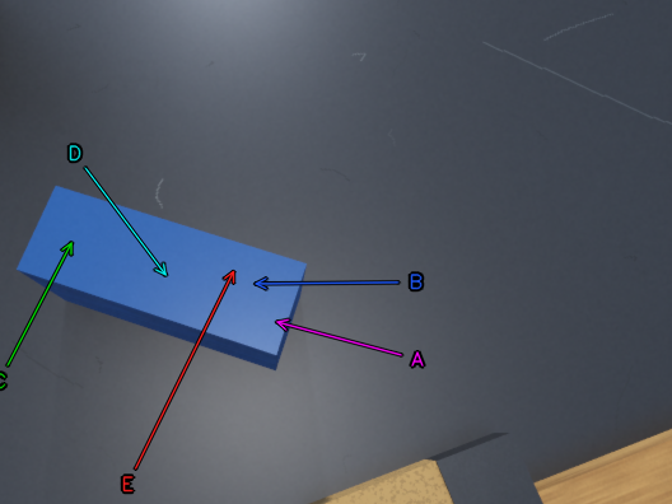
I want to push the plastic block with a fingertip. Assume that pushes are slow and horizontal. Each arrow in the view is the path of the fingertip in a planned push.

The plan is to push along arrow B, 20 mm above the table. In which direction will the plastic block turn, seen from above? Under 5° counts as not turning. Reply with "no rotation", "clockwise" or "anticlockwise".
no rotation
